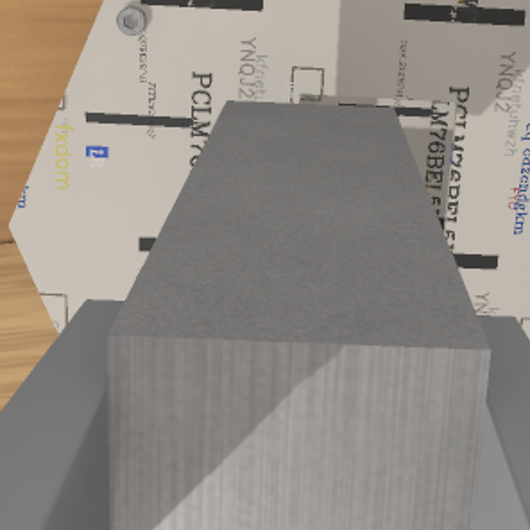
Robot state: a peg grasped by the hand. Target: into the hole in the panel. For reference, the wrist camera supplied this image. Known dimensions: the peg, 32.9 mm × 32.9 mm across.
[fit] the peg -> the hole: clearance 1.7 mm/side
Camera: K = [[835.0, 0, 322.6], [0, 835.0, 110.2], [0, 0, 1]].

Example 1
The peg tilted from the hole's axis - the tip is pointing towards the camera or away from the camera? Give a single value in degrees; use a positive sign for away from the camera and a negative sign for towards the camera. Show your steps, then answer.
Tip at (306, 183)
50 mm back along its center line: (302, 292)
If it were straight, that would be at (302, 292)
The difference has a component of 0.0 px away from the camera
At about 6.49 px/mm, that's 0.0 / 6.49 = 0.0 mm
Its tail end leans asin(0.0 / 50) = 0° that way
=> 0
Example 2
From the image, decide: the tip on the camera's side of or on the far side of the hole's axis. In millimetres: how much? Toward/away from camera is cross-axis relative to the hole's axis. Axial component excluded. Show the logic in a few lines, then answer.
Tip at (306, 183), hole at (373, 174)
Gap along the axis ≈ 26.6 mm
Pushed straight in, it lands at (308, 148)
Its miss has a component of 31.3 px towards the camera
Scale that way ≈ 4.12 px/mm
Offset = 31.3 / 4.12 = 7.6 mm
=> 7.6 mm to the camera's side
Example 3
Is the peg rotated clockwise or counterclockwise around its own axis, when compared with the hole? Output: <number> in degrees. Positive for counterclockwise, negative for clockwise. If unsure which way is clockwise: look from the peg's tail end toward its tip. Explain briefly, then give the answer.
Across its tip, its midline runs from (225, 180) to (388, 187)
Matched to the hole, that would run from (225, 179) to (388, 188)
So it's rolled about 1° counterclockwise
=> +1
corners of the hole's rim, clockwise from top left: (299, 93), (457, 102), (443, 250), (291, 242)
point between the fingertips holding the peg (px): (297, 390)
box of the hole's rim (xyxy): [291, 93, 457, 250]
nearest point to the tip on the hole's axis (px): (381, 213)
